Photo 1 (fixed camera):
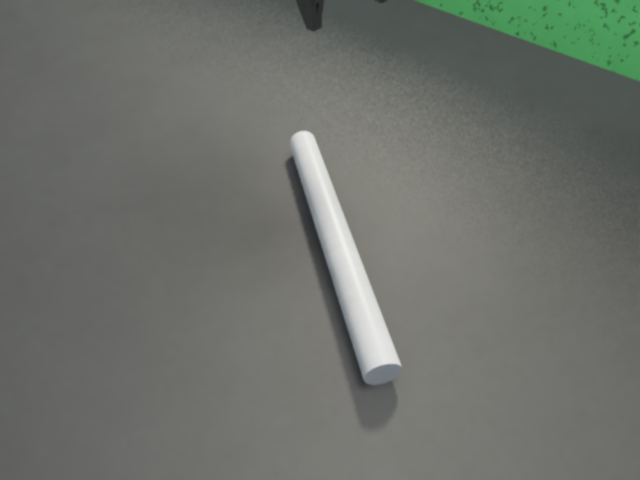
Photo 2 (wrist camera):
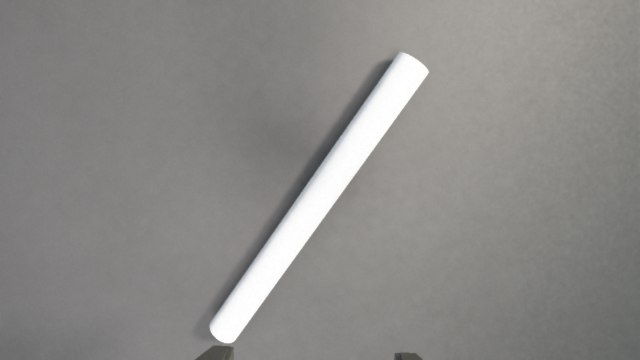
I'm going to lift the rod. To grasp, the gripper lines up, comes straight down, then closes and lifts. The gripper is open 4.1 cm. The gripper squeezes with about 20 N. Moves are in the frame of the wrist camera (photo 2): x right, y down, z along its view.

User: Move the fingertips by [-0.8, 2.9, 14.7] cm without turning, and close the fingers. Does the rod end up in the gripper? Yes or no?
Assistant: No

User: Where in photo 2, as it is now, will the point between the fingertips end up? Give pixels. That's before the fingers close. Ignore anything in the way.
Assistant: [305, 293]

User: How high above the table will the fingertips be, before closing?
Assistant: 1.2 cm

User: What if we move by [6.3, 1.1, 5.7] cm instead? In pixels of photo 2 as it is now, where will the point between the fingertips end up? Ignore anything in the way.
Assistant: [468, 316]

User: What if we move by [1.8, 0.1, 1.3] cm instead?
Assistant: [377, 338]
